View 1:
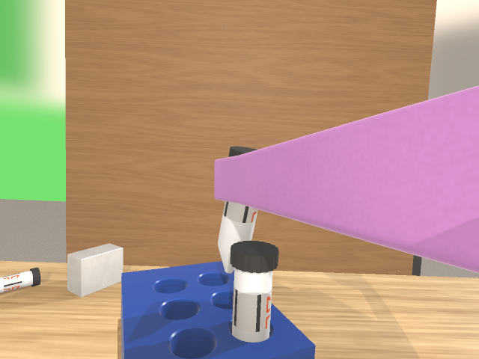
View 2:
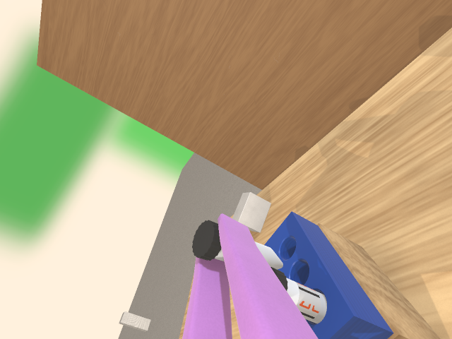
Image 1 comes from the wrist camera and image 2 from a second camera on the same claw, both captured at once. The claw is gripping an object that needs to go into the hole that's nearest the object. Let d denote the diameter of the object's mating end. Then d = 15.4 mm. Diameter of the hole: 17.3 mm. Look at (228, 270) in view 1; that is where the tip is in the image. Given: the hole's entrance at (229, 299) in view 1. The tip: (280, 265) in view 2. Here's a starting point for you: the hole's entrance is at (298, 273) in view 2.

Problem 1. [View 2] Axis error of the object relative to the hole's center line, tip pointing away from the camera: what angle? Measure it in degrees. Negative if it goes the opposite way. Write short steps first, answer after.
If it were straight, the object would be seen about 55° from end-on
It's seen about 42° from end-on
Its back end leans 55 - 42 = 13° toward the camera, so its tip points away from the camera
Answer: 13

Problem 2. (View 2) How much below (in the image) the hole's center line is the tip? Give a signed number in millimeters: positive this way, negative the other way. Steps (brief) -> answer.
Tip at (280, 265), hole at (298, 273)
Gap along the axis ≈ 14.0 mm
Pushed straight in, it lands at (297, 273)
Its miss has a component of 0.4 px down in the image
Scale that way ≈ 1.62 px/mm
Offset = 0.4 / 1.62 = 0.2 mm
Answer: 0.2

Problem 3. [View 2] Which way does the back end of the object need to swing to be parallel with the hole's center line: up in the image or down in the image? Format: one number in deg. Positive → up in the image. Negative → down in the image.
4
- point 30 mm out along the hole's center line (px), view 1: (231, 239)
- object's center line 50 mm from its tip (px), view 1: (247, 172)
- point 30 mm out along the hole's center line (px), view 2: (260, 255)
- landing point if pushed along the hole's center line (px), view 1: (227, 298)
